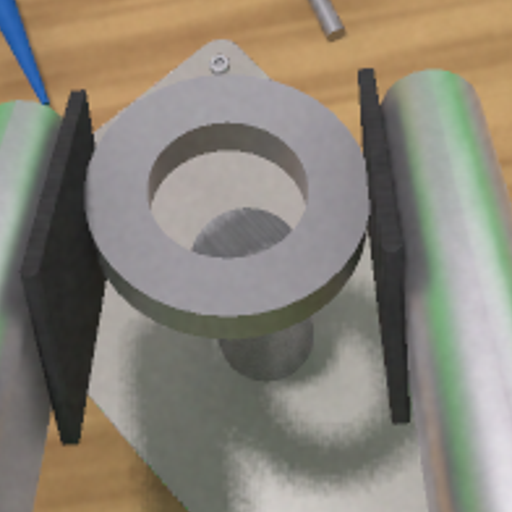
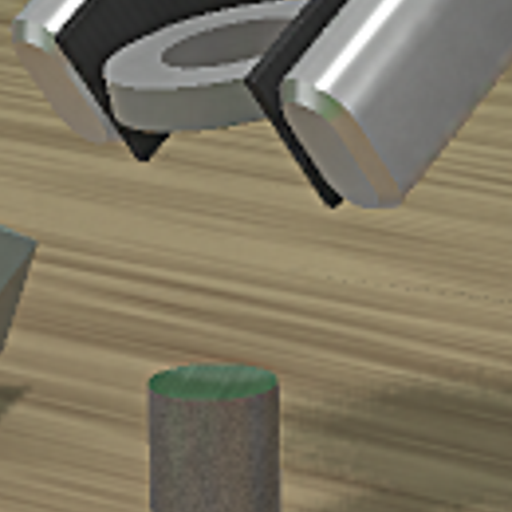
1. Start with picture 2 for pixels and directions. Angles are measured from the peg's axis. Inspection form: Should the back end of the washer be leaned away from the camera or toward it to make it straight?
The back end should be leaned 3° away from the camera.

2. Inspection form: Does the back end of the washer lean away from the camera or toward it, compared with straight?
The back end leans 3° toward the camera.

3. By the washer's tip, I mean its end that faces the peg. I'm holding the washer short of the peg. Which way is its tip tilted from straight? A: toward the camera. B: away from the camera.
B

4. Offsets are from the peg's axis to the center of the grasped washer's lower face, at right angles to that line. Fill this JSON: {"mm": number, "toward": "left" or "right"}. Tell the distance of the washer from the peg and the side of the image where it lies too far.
{"mm": 5, "toward": "right"}

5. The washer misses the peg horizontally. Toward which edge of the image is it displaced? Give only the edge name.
right

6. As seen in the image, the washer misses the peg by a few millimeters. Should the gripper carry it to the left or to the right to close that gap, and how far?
To the left, 5 mm

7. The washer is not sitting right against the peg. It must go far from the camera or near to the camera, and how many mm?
Near to the camera, by 5 mm.

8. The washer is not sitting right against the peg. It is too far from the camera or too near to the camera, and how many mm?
Too far from the camera, by 5 mm.

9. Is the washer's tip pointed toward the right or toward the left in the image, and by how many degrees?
Toward the right, 11°

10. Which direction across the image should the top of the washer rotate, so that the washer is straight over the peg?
Right

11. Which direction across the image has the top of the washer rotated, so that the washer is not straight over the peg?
Left
